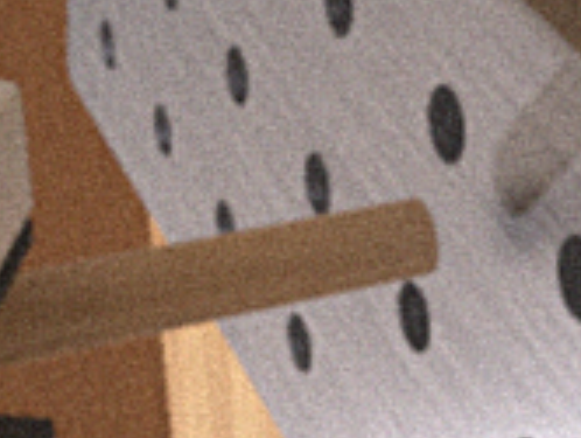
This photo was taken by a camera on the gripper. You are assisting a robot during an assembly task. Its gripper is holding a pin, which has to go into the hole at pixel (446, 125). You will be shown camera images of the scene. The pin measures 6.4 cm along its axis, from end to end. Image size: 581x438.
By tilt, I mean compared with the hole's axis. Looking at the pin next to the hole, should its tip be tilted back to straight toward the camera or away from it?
Its tip should be tilted back away from the camera.

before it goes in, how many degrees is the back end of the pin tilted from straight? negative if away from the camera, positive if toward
-2°

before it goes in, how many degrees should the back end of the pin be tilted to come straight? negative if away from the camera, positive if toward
+2°

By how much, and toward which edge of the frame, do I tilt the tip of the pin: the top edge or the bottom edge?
3° toward the bottom edge

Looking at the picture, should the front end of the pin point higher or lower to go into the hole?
lower

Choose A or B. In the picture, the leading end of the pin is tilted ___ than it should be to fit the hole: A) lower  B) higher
B

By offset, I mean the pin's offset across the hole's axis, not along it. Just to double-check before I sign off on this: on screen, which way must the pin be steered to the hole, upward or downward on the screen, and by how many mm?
Upward, 6.9 mm

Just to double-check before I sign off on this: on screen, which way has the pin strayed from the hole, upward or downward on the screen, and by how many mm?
Downward, 6.9 mm

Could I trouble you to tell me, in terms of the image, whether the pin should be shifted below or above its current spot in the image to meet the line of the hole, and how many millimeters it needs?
Above, 6.9 mm

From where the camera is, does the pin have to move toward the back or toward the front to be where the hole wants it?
back

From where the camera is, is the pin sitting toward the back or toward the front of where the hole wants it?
front

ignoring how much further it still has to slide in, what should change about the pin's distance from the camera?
make it farther
